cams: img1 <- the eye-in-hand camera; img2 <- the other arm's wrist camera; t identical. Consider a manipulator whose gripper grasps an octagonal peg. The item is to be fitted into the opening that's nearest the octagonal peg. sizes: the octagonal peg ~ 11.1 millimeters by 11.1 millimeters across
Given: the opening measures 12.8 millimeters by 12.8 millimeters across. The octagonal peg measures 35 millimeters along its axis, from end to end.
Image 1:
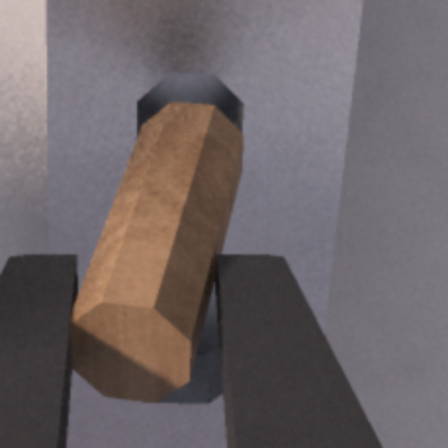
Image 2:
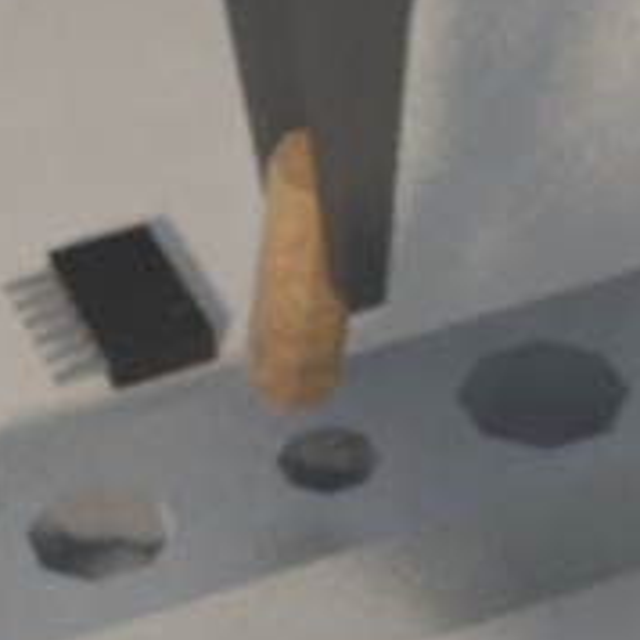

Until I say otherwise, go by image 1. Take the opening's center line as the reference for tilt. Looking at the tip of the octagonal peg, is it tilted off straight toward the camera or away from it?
Toward
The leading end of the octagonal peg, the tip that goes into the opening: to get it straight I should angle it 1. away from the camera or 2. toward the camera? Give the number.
1
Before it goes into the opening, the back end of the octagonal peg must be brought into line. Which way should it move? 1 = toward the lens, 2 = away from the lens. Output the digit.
1
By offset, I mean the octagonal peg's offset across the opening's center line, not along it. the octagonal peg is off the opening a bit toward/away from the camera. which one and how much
toward, 4.1 mm
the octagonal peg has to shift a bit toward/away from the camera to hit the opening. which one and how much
away, 4.1 mm
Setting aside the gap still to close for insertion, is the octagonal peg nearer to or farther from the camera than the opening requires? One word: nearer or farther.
nearer
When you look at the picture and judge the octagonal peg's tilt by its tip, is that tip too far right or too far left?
The tip is too far right.
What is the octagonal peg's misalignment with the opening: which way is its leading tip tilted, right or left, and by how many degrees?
Right, 11 degrees
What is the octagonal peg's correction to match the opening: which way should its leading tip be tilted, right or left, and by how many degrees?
Left, 11 degrees
